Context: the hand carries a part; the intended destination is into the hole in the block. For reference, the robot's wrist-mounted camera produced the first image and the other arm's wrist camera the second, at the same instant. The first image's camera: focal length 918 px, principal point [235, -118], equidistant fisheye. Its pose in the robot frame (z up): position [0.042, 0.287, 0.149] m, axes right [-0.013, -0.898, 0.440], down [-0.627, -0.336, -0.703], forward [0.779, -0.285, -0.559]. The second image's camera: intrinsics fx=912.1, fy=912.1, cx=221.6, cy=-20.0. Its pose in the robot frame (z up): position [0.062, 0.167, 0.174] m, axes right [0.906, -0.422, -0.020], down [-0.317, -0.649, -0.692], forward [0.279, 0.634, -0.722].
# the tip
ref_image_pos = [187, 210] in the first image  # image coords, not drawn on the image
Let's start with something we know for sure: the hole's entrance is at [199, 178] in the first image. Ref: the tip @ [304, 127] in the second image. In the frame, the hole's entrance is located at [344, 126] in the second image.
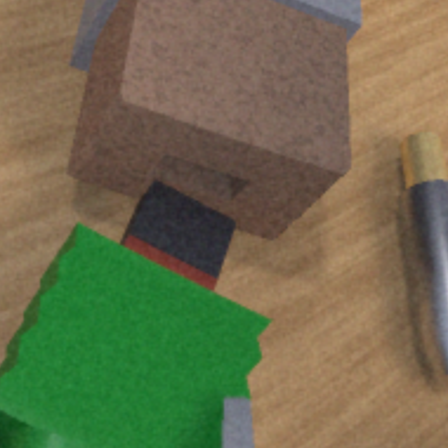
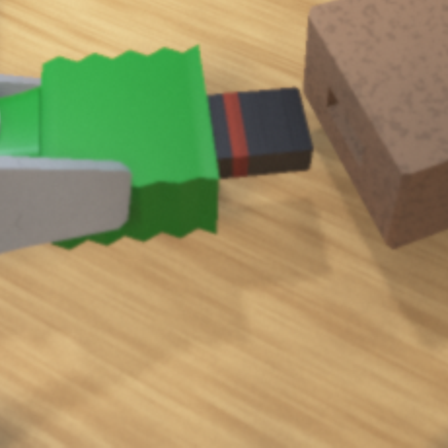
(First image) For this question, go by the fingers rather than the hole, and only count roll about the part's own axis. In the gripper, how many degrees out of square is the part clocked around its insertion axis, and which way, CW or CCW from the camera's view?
27.7° CW

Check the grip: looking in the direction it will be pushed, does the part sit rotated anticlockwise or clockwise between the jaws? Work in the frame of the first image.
It sits rotated clockwise between the jaws.

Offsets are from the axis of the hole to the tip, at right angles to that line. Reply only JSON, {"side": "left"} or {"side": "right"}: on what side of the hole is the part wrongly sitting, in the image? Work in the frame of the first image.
{"side": "left"}
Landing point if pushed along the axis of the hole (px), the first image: [191, 172]
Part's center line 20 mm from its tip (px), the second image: [187, 138]

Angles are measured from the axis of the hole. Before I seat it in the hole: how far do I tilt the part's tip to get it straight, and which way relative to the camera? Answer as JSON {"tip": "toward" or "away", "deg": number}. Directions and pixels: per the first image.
{"tip": "toward", "deg": 7.2}

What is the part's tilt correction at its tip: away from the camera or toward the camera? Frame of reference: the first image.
The tip needs 7.2° toward the camera.
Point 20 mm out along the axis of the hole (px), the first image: [187, 297]
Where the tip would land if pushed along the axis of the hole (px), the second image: [340, 115]
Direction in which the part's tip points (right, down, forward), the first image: [0.24, -0.46, 0.85]

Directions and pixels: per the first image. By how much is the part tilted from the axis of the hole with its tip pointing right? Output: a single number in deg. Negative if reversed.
+11.4

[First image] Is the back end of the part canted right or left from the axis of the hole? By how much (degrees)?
11.4 deg left

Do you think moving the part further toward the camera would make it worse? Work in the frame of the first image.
Yes
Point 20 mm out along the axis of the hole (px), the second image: [235, 162]
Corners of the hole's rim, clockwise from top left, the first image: [165, 153], [250, 181], [230, 201], [149, 174]
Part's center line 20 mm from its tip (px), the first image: [144, 321]

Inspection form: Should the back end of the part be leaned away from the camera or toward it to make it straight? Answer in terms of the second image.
The back end should be leaned 4.8° toward the camera.

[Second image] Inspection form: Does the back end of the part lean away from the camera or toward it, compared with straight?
The back end leans 4.8° away from the camera.
